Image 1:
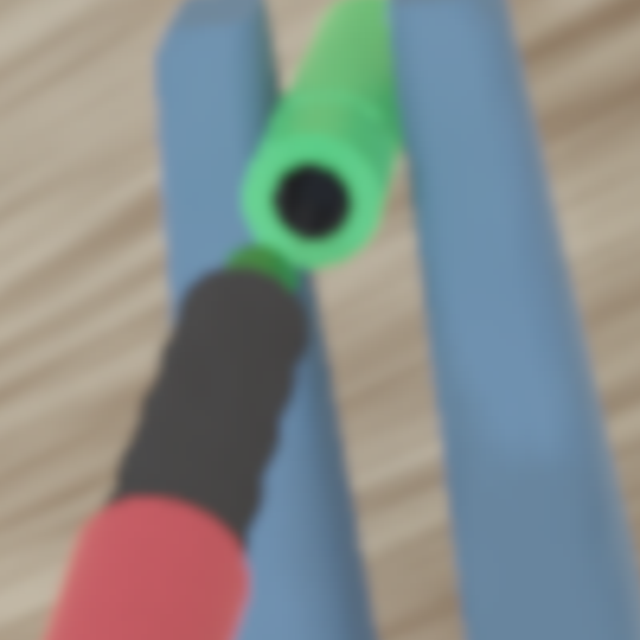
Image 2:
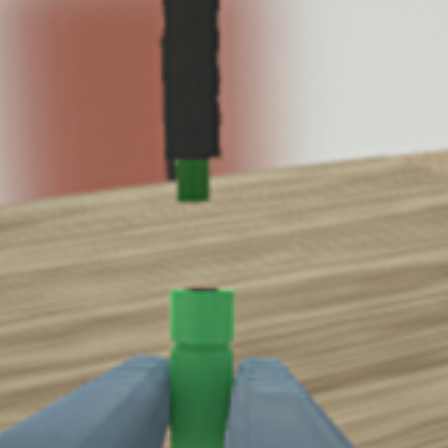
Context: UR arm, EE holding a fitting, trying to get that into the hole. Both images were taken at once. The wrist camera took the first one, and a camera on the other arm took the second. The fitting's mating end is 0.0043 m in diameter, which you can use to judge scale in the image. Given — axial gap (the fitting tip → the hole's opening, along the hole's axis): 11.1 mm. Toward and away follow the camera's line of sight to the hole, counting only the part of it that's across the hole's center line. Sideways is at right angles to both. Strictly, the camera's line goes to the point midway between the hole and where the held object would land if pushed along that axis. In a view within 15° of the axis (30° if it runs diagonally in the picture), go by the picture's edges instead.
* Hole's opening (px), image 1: (311, 202)
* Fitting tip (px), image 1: (259, 275)
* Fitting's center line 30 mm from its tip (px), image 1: (149, 608)
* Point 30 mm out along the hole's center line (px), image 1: (223, 428)
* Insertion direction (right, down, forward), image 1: [0.16, -0.57, 0.81]
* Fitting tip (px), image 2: (193, 201)
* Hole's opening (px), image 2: (202, 289)
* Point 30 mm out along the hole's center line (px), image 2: (206, 52)
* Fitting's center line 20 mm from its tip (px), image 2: (191, 41)
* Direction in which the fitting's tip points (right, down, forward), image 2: [0.01, 0.99, 0.13]
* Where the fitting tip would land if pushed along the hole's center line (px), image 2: (192, 289)
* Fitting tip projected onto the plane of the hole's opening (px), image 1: (289, 202)
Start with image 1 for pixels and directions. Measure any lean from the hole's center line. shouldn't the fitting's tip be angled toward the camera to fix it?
no
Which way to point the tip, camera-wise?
Away from the camera.
